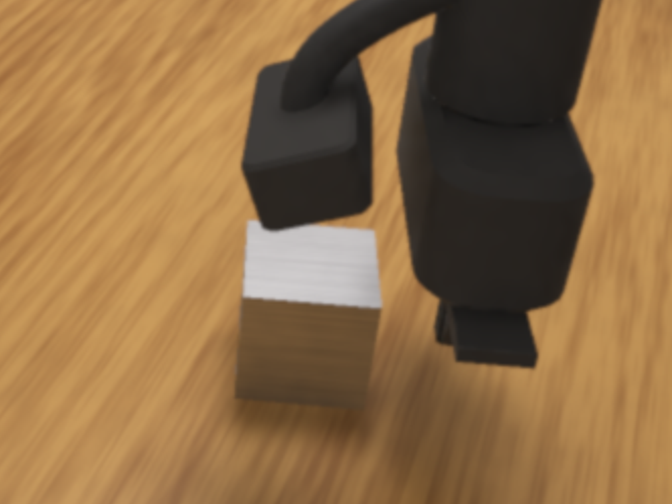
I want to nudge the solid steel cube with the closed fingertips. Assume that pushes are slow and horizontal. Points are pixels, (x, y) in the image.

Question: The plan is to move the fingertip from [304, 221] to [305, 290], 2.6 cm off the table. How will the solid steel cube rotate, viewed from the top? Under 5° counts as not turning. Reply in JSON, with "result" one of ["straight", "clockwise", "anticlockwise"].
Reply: {"result": "straight"}
